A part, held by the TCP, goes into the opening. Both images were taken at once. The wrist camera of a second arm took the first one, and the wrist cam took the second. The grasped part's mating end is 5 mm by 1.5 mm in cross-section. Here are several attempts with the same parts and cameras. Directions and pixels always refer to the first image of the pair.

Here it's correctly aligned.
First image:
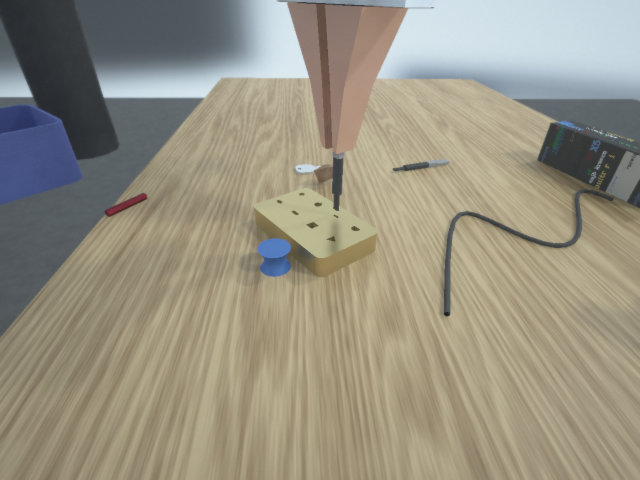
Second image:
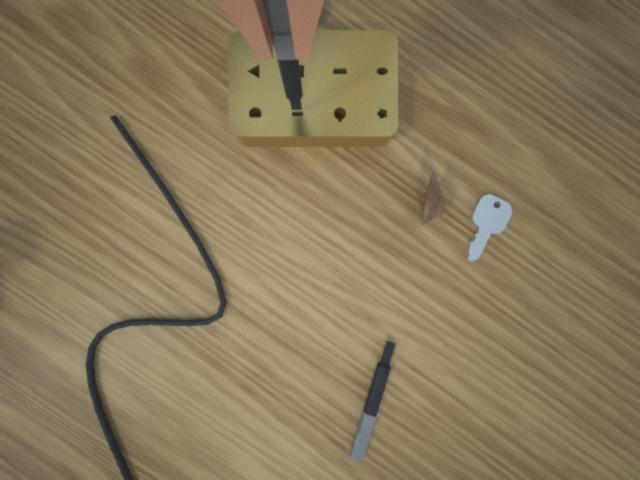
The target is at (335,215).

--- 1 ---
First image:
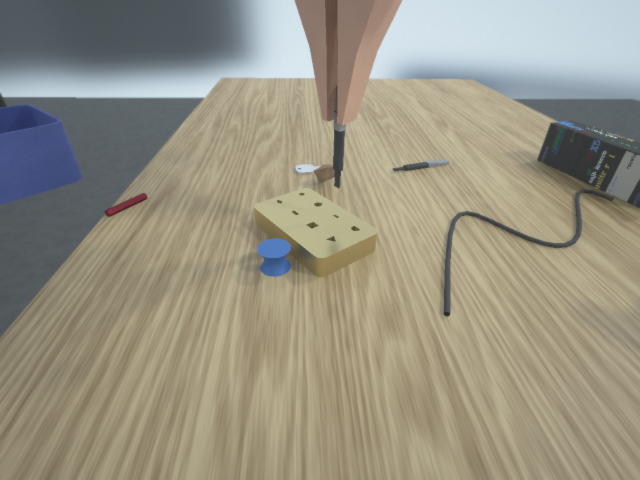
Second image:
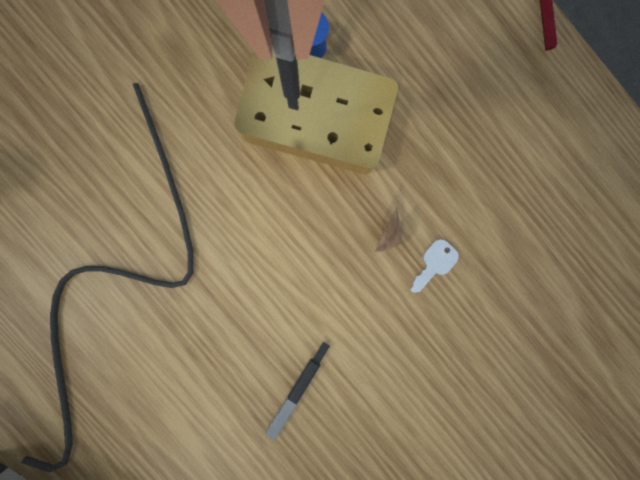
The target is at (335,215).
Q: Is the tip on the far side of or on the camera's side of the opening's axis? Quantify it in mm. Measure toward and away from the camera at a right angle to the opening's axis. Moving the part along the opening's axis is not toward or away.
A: 0.0 mm

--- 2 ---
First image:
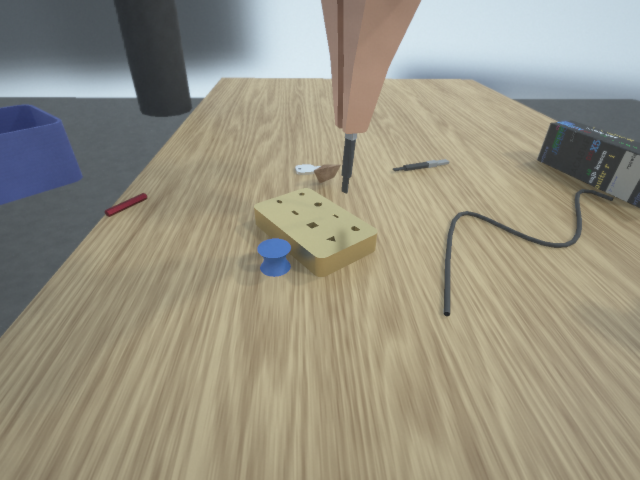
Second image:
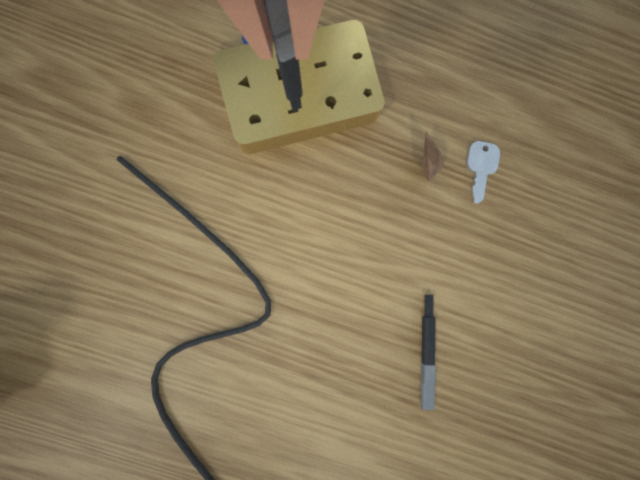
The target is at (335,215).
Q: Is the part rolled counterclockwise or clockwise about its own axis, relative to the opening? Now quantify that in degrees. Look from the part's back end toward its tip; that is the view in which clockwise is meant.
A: counterclockwise, 9°
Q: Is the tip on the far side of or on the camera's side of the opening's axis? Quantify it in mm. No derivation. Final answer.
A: far side, 5.8 mm

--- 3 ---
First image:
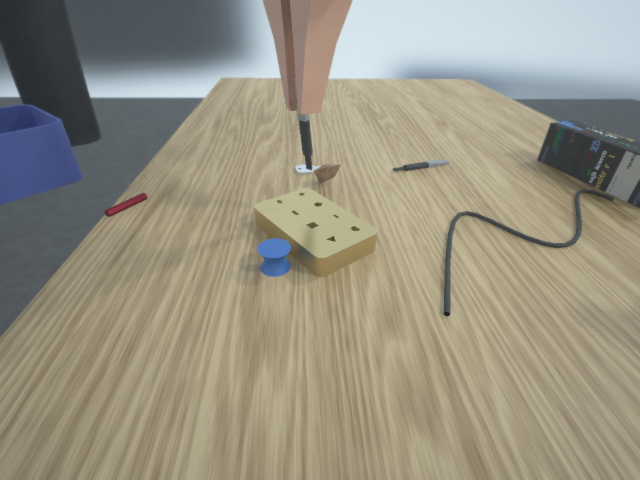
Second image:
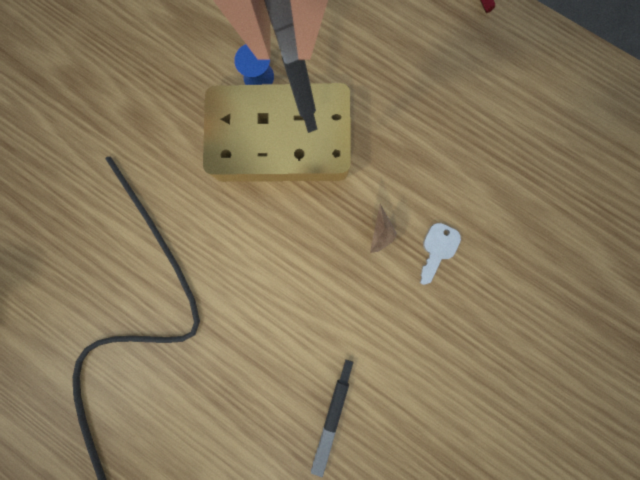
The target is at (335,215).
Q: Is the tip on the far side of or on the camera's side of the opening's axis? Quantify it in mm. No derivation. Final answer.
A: far side, 23.7 mm

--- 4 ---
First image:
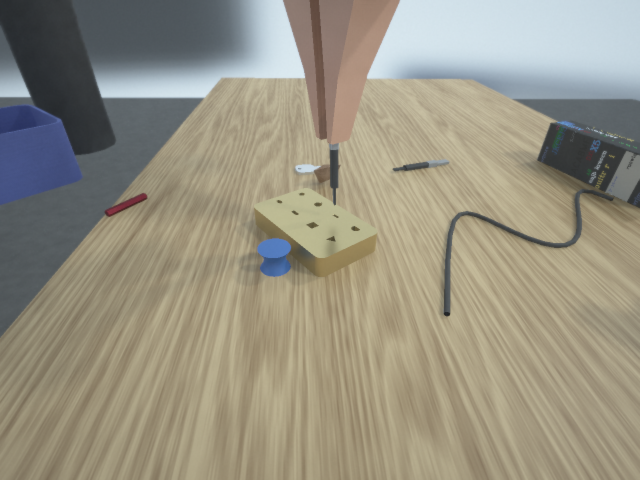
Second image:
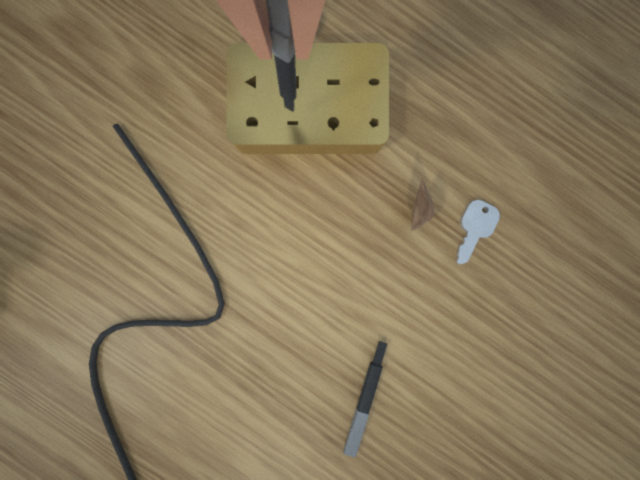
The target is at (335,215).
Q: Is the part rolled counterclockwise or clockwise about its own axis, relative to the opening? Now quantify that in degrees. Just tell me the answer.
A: clockwise, 29°
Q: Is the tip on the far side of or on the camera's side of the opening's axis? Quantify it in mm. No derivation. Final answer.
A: camera's side, 1.8 mm

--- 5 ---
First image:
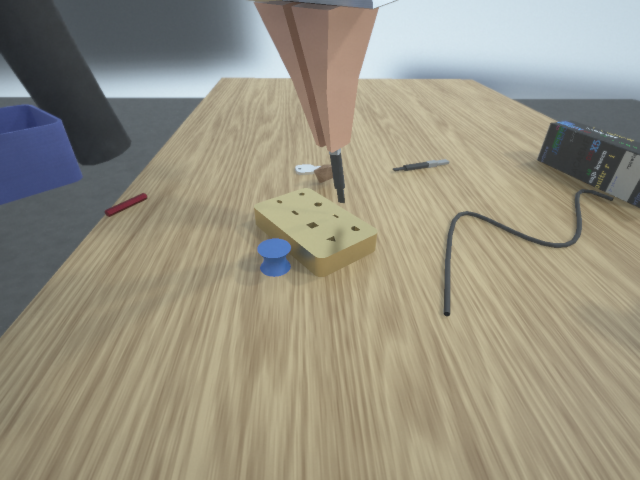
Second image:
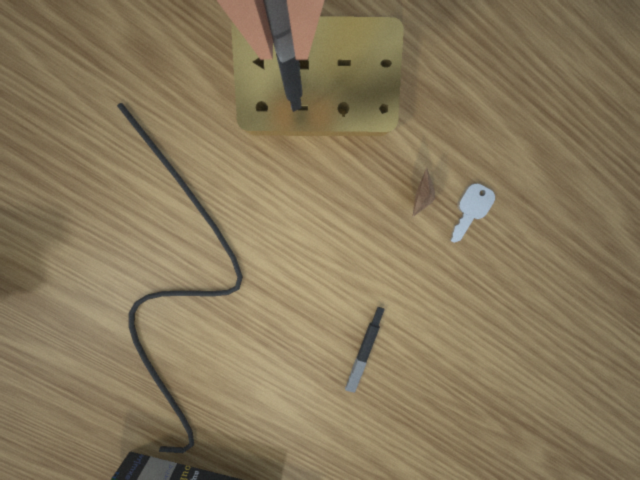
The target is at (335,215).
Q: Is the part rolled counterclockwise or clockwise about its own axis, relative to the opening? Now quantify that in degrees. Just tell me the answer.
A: counterclockwise, 27°
